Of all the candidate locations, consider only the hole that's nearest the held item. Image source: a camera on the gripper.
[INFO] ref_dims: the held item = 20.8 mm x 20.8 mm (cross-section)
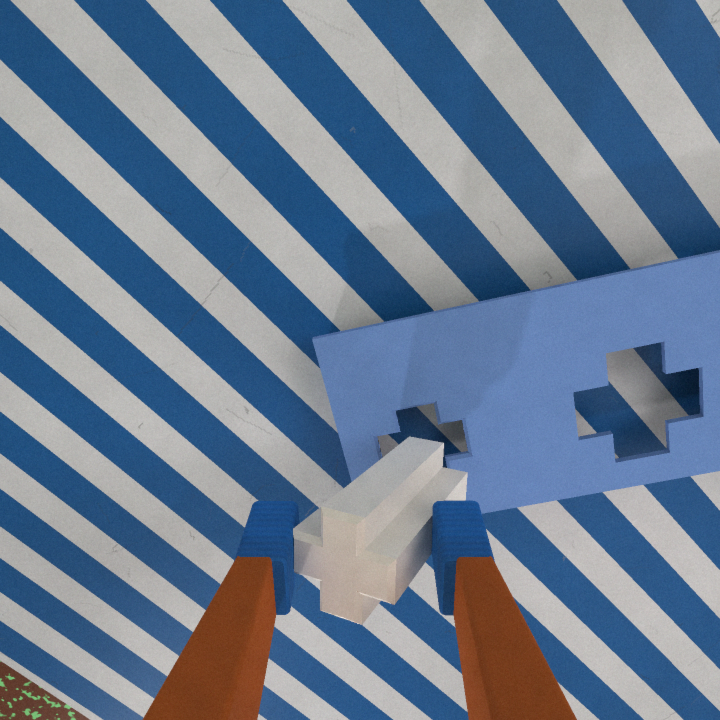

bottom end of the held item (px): (425, 479)
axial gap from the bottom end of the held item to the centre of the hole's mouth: 8.2 mm
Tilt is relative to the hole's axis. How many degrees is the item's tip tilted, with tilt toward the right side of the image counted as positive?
23°
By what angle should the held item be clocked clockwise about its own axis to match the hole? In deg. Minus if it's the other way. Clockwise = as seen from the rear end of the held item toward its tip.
-12
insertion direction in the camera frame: [0.01, -0.36, 0.93]
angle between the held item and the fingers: 27°
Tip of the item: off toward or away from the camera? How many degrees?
Away, 14°
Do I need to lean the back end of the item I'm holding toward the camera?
No.
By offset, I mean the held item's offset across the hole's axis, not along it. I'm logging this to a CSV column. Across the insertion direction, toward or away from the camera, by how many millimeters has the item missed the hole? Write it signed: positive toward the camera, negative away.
-4.3
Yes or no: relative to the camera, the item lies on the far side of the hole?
Yes
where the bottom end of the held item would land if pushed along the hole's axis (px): (423, 461)
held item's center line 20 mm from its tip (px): (393, 512)
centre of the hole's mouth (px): (423, 446)
